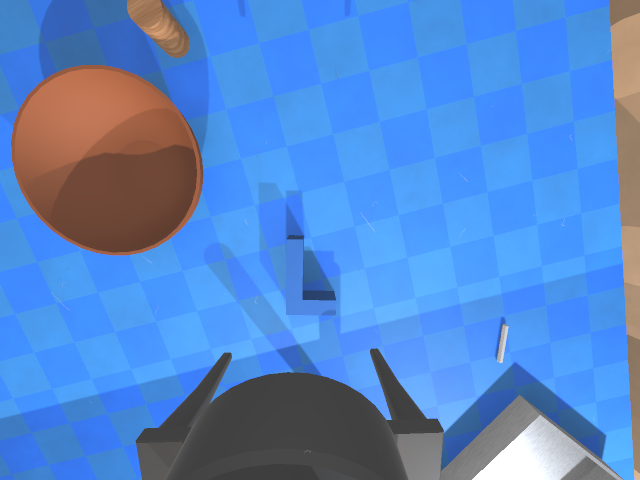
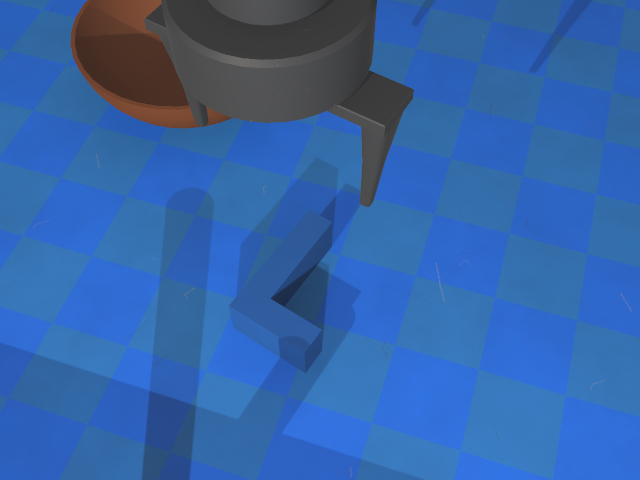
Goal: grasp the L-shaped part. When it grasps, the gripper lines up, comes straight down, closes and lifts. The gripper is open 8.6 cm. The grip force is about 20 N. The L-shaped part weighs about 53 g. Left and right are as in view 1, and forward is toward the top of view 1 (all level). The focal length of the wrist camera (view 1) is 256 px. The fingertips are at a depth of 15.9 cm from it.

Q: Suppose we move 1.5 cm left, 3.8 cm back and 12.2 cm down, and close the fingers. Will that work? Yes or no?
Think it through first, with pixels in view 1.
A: Open fingertips: (255, 319) and (332, 317)
Their height above the table: 2.2 cm
Way in: clear.
Between the pads: nothing. They close 0.3 cm to the side of it.
Answer: No
